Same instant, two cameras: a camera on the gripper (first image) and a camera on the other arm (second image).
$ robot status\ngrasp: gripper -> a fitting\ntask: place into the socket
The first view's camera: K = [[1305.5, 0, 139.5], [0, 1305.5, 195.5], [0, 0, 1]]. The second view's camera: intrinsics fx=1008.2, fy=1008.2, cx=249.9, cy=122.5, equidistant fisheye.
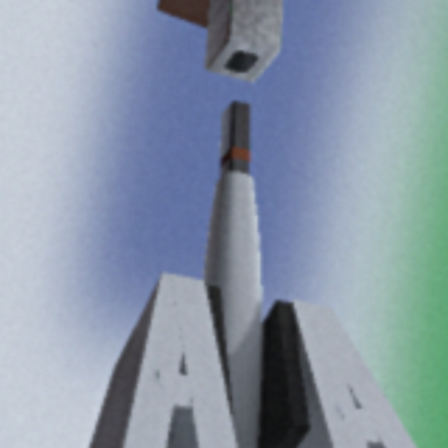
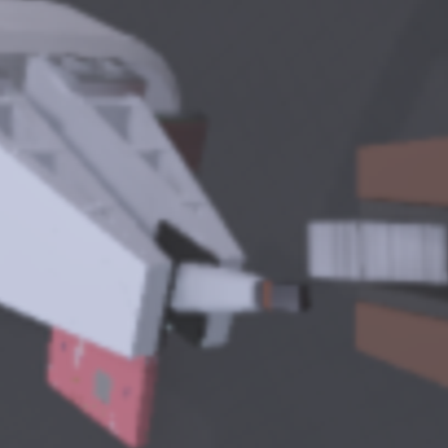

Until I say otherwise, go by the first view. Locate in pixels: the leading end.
(236, 109)
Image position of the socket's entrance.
(241, 62)
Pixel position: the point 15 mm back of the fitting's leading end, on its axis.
(232, 235)
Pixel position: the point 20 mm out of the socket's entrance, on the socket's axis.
(228, 235)
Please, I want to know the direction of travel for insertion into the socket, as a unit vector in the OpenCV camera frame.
[0.10, -0.90, 0.42]
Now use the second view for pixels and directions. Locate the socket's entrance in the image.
(323, 248)
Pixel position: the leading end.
(304, 297)
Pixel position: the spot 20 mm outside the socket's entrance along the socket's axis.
(231, 245)
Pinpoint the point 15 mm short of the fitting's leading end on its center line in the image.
(232, 291)
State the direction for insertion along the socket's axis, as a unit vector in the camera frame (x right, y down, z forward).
[0.63, -0.07, -0.77]
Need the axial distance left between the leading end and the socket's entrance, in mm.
2
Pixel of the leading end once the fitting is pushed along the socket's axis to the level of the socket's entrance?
(313, 298)
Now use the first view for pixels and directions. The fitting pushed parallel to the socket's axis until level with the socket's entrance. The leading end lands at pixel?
(237, 94)
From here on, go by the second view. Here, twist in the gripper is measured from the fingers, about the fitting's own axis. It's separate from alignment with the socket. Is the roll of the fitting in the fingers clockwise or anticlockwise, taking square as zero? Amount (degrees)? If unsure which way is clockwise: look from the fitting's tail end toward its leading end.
Can't tell exactly from this view: somewhere between 11° clockwise and 23° anticlockwise. A closer look or another angle would help.
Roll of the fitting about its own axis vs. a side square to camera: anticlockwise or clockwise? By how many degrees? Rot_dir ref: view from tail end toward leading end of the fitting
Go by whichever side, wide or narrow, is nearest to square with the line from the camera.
Hard to tell from this view: somewhere between 26° clockwise and 24° anticlockwise. A closer look or another angle would help.
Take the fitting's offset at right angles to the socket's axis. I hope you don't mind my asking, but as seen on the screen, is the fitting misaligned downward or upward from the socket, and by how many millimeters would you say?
Downward, 7 mm
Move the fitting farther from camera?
Yes
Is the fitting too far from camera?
No
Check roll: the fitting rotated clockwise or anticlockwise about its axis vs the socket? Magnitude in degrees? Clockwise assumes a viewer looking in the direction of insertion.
Unclear from this view: somewhere between 25° clockwise and 8° anticlockwise. A closer look or another angle would help.
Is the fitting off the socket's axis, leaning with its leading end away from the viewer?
Yes
